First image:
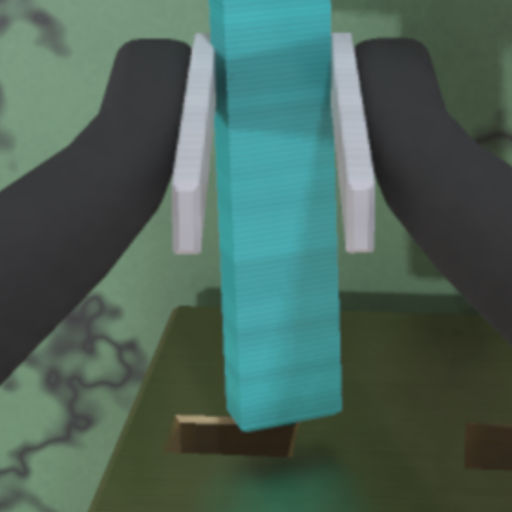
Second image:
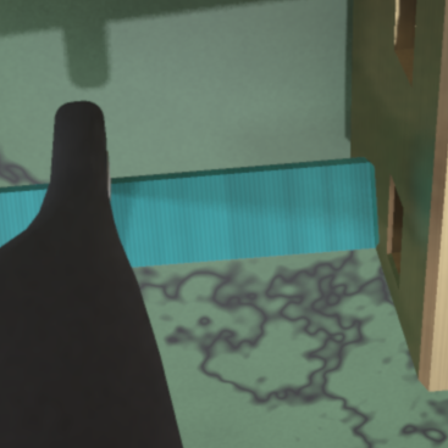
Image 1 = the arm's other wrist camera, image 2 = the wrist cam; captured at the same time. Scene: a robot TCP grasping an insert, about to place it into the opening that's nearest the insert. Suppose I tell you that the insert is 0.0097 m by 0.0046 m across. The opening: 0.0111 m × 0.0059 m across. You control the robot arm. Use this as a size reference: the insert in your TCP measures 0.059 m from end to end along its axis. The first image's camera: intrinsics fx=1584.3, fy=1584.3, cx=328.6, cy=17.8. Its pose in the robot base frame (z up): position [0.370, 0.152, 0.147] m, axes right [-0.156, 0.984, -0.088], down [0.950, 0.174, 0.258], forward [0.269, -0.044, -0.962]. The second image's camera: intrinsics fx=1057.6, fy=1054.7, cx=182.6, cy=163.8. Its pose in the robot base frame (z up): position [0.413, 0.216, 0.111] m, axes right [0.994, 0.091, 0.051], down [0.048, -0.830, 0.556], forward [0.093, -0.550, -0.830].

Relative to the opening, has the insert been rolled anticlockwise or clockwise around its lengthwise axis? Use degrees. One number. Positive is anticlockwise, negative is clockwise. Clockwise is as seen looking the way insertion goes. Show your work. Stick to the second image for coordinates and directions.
Across its tip, its midline runs from [372, 164] to [376, 238]
Matched to the opening, that would run from [374, 170] to [374, 231]
So it's rolled about 26° anticlockwise
Answer: +26

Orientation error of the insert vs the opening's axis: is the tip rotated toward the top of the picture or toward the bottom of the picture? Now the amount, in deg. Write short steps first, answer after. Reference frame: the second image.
Tip at [374, 201]
30 mm back along its center line: [111, 222]
If it were straight, that would be at [110, 225]
The difference has a component of 2.3 px toward the top of the picture
At about 8.77 px/mm, that's 2.3 / 8.77 = 0.3 mm
Its tail end leans asin(0.3 / 30) = 1° that way, so its tip points toward the bottom of the picture
Answer: 1° down

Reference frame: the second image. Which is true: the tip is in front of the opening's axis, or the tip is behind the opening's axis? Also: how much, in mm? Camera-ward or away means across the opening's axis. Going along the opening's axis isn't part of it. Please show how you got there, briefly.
The second image: tip at [374, 201], opening at [394, 232]
The first image: tip at [284, 415], opening at [232, 435]
Let g be the gap along the axis, d the offset away from the second image's camera, and s the offset downward in the second image
s ≈ -3.7 mm
In the second image it looks 1.9 mm out along the axis: 0.98 g + 0.19 d = 1.9
In the first image it looks 4.9 mm across the axis (right is positive): -0.48 d - 0.88 s = 4.9
Solving: g = 2.6 mm, d = -3.4 mm
Answer: 3.4 mm in front

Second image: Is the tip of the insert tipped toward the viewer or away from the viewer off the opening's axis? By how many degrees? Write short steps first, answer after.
If it were straight, the insert would be seen about 80° from end-on
It's seen about 83° from end-on
Its tail end leans 83 - 80 = 3° away from the viewer, so its tip points toward the viewer
Answer: 3° toward

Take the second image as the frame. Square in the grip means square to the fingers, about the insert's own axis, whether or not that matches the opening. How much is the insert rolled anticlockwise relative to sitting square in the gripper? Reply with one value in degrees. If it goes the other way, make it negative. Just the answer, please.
+19
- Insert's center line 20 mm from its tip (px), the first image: [276, 210]
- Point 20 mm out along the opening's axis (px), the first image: [227, 237]
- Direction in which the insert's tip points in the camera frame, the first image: [0.03, 0.98, 0.21]
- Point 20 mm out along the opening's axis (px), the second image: [223, 247]
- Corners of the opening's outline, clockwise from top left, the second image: [391, 178], [402, 209], [398, 285], [387, 253]
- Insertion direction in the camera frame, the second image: [1.00, -0.09, 0.00]
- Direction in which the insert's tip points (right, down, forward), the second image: [1.00, -0.08, -0.05]
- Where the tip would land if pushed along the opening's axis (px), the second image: [397, 199]
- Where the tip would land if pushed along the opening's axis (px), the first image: [284, 440]

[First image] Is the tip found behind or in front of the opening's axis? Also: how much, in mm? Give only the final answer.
1.1 mm in front
